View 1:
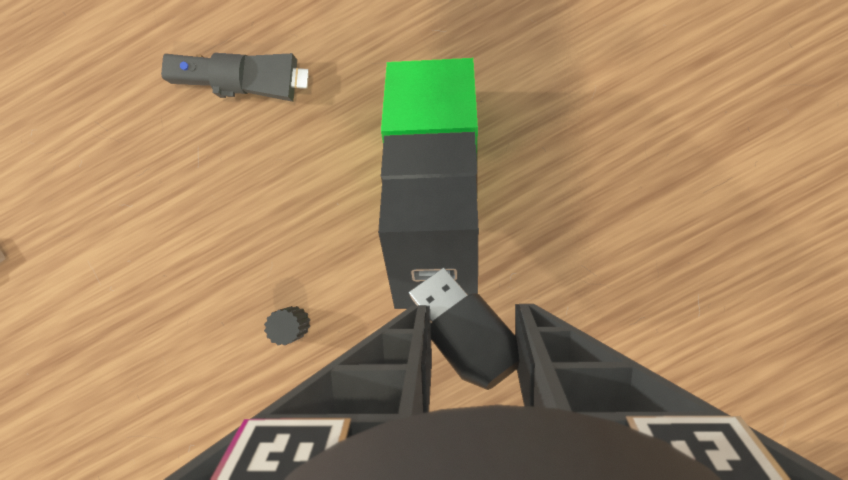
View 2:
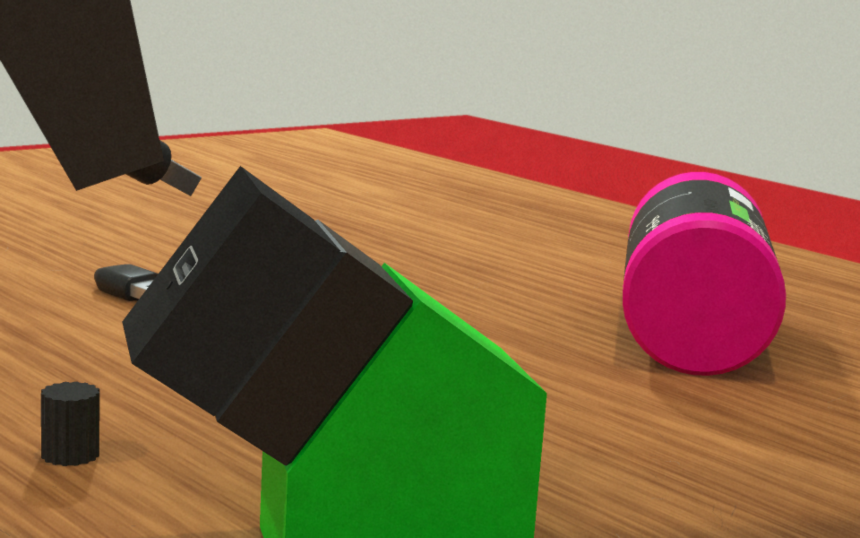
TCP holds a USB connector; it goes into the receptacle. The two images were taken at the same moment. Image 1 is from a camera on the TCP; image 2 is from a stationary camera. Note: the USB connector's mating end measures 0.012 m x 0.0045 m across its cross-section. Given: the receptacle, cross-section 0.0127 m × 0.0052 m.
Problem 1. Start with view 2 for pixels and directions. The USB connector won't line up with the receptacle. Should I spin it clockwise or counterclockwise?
Spin it 8° clockwise.

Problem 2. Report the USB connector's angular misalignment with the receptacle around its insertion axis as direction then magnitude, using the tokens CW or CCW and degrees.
CCW 8

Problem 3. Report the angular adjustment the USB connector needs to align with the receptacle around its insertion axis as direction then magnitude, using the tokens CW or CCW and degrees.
CW 8

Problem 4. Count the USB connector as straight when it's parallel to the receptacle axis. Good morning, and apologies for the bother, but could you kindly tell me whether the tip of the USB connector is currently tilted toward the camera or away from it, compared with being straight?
Away

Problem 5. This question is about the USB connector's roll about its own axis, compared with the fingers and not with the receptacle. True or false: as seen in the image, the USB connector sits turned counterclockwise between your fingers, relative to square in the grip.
True

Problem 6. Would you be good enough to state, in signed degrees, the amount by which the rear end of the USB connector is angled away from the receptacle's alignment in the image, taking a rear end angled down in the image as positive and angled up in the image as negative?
+5°

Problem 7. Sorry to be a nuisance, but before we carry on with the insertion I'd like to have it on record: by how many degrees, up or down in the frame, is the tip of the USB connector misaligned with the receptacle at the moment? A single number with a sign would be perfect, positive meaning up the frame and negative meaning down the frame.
+5°

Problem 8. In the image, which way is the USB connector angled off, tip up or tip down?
Tip up

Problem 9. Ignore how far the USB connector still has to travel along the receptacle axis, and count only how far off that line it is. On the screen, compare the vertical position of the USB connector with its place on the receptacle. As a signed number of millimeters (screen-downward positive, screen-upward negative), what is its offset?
-14 mm

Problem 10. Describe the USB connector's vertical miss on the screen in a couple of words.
Too far up

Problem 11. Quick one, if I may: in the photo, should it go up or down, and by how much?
Down, 14 mm

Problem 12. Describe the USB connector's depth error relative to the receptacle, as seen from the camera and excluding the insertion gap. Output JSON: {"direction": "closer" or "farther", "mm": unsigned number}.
{"direction": "closer", "mm": 1}

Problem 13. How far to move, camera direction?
1 mm away from the camera.
